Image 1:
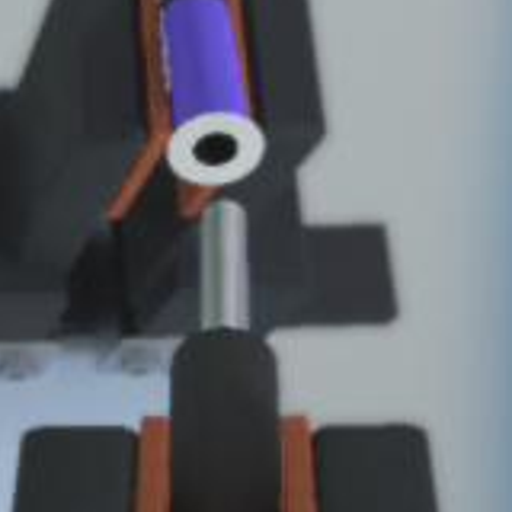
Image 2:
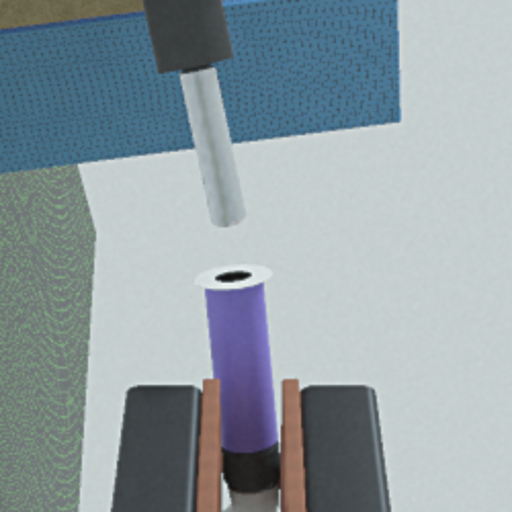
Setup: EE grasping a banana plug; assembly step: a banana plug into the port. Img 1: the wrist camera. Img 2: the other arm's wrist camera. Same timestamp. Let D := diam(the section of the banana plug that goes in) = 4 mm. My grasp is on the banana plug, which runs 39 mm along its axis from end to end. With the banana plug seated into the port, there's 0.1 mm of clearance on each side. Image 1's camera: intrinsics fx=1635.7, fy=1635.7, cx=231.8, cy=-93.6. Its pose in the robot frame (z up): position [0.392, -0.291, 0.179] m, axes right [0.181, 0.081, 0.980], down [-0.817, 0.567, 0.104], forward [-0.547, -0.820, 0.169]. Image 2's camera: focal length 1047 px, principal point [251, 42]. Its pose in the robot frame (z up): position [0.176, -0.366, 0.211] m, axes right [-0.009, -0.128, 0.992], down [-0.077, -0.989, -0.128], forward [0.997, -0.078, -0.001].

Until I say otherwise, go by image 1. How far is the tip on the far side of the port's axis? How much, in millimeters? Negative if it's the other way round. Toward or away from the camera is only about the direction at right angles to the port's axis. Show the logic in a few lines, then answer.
Image 1: tip at [223, 213], port at [215, 148]
Image 2: tip at [230, 223], port at [233, 276]
Let g be the gap along the axis, d the offset away from image 1's camera, and s the offset to the right in image 1
s ≈ -0.2 mm
In image 1 it looks 5.7 mm out along the axis: 0.69 g + 0.72 d = 5.7
In image 2 it looks 5.7 mm out along the axis: 0.96 g - 0.28 d + 0.07 s = 5.7
Solving: g = 6.5 mm, d = 1.7 mm
Final answer: 1.7
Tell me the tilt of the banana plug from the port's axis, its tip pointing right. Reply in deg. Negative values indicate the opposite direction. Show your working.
Tip at [223, 213]
30 mm back along its center line: [225, 490]
If it were straight, that would be at [268, 507]
The difference has a component of 39.9 px left
At about 13.64 px/mm, that's 39.9 / 13.64 = 2.9 mm
Its back end leans asin(2.9 / 30) = 6° that way, so its tip points right
Final answer: 6
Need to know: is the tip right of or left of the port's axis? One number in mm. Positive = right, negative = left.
-0.2
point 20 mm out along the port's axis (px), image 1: [241, 318]
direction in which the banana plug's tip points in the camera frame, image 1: [-0.01, -0.51, 0.86]
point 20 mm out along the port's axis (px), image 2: [216, 102]
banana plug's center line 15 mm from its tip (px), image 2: [201, 91]
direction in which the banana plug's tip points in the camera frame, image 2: [0.21, 0.98, 0.03]
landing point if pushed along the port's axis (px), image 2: [235, 281]
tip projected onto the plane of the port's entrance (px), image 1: [215, 162]
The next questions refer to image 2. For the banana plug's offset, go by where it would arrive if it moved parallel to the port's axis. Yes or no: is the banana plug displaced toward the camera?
Yes
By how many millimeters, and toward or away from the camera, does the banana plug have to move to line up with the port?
1.6 mm away from the camera.
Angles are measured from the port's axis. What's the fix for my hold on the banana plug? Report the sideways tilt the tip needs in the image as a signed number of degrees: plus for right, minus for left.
-7°
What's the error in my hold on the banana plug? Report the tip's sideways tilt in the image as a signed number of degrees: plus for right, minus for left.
7°
